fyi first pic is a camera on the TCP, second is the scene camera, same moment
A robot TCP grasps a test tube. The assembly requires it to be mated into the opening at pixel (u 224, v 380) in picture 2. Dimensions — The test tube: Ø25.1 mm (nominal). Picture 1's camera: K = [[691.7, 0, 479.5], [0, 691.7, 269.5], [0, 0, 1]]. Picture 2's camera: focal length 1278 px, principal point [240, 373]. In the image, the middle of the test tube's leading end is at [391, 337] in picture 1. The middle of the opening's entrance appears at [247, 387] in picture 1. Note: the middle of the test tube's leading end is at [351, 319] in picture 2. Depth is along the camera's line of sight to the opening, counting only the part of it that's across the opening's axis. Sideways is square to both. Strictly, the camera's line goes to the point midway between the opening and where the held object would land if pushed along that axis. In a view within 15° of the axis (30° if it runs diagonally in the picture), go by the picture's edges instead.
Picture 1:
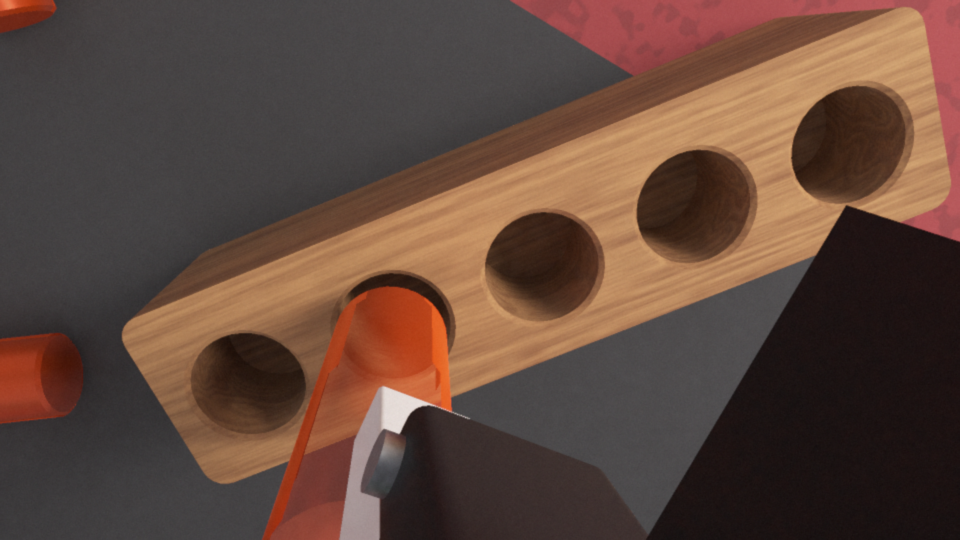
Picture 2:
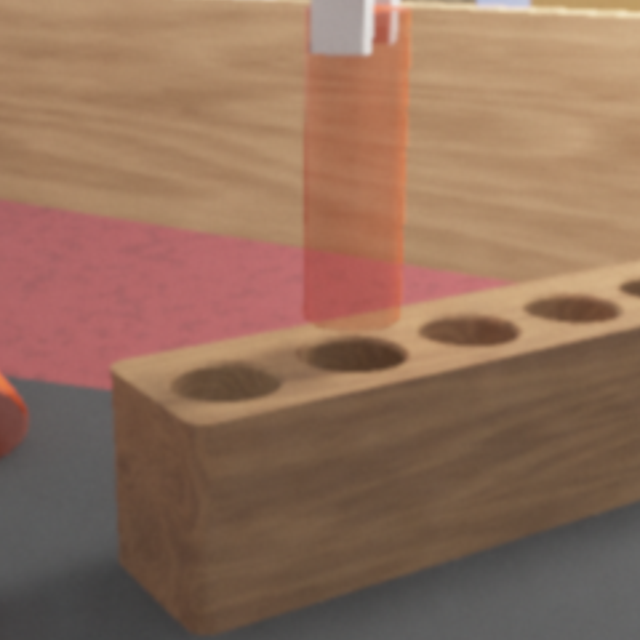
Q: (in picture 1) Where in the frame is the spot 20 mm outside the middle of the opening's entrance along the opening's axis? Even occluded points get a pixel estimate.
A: [224, 430]

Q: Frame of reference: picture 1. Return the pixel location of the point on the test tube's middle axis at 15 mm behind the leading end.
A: [387, 365]

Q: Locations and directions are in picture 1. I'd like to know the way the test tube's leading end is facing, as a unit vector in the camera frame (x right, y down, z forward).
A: [-0.07, -0.29, 0.95]

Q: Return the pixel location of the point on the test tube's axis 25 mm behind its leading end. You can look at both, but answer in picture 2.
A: [353, 224]

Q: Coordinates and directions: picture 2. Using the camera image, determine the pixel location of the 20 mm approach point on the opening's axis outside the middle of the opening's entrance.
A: [223, 302]

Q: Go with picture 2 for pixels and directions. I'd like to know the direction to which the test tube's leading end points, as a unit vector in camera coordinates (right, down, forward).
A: [0.01, 0.94, 0.34]

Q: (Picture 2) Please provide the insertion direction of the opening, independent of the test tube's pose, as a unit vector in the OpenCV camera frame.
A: [0.00, 0.94, 0.35]

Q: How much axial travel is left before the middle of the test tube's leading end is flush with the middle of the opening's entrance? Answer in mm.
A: 8.9 mm

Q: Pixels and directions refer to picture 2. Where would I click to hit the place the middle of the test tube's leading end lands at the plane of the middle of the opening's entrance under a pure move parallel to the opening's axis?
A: [350, 351]

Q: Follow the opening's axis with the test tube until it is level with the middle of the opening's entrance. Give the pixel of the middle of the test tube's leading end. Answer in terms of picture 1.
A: [392, 322]

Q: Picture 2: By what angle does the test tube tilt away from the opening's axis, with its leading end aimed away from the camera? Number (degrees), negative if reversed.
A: -0.8

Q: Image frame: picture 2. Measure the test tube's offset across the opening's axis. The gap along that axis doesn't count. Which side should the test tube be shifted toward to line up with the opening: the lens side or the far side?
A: the lens side

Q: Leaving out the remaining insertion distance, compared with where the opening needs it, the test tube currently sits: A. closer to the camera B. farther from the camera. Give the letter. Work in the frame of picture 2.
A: B

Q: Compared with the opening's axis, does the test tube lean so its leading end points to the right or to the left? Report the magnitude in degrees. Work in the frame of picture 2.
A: 0.3° right

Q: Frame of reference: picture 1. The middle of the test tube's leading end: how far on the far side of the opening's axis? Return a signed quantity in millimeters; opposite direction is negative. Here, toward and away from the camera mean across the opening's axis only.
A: -27.4

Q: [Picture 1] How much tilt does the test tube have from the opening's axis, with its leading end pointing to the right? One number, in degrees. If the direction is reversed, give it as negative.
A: 0.5
